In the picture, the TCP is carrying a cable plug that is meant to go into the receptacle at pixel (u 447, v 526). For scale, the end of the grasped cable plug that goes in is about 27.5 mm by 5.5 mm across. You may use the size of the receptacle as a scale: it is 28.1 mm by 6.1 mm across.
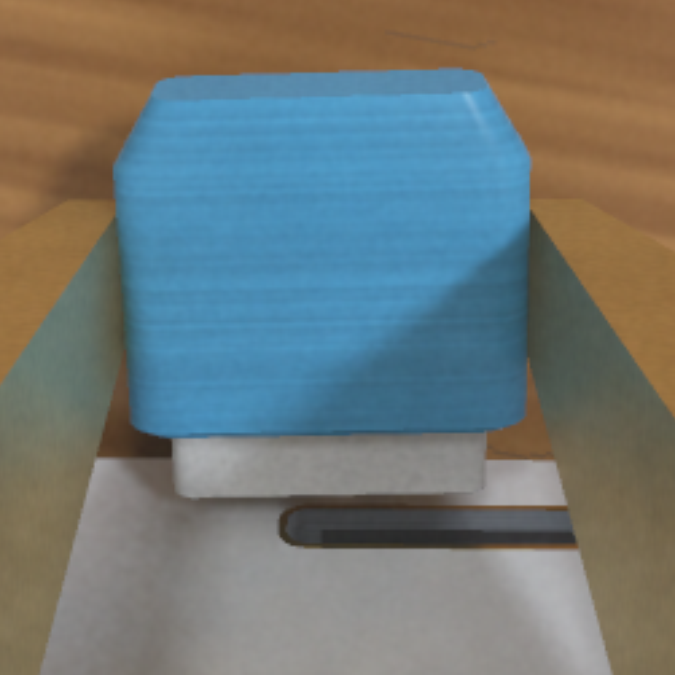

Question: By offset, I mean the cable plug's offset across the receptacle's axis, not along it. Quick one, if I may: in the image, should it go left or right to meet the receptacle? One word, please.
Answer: right
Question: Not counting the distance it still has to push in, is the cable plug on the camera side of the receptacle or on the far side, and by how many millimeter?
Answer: On the far side, 2 mm.
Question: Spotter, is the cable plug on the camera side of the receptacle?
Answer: No
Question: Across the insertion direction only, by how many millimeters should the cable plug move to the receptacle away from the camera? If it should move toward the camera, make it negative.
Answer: -2 mm
